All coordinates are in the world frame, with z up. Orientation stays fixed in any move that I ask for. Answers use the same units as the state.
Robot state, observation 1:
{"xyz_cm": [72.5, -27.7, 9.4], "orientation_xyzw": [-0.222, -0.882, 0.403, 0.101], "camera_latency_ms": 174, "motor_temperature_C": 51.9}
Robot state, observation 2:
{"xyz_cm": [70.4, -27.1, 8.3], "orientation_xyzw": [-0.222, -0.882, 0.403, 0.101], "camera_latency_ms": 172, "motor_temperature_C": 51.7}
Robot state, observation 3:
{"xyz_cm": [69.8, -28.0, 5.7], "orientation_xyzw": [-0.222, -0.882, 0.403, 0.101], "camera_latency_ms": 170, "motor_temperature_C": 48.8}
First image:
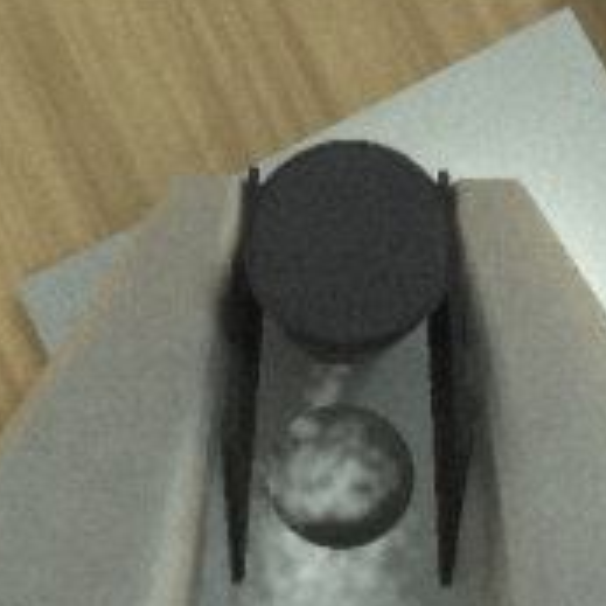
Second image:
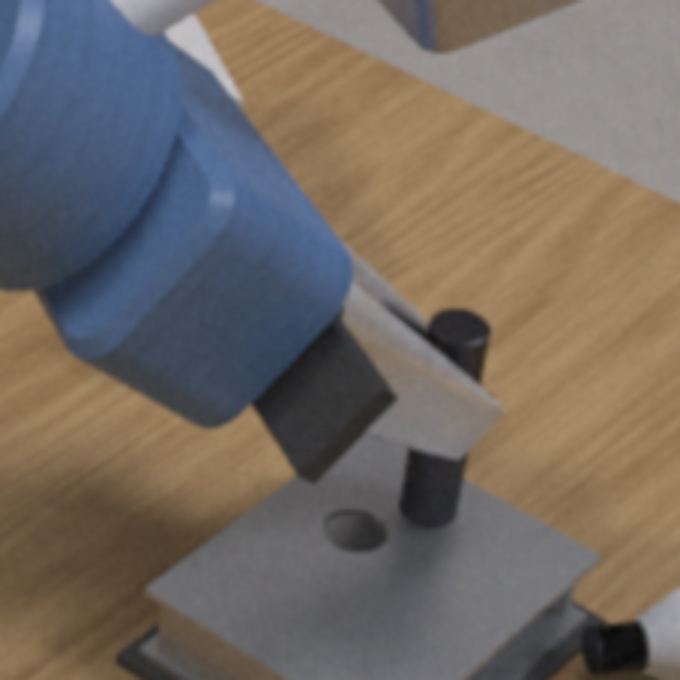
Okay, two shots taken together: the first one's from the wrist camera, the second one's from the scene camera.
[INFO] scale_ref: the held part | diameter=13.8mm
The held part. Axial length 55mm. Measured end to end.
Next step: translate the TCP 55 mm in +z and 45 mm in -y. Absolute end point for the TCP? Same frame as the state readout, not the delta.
[69.8, -32.5, 11.2]

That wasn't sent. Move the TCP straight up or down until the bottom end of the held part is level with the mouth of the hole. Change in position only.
[0.0, 0.0, -0.1]
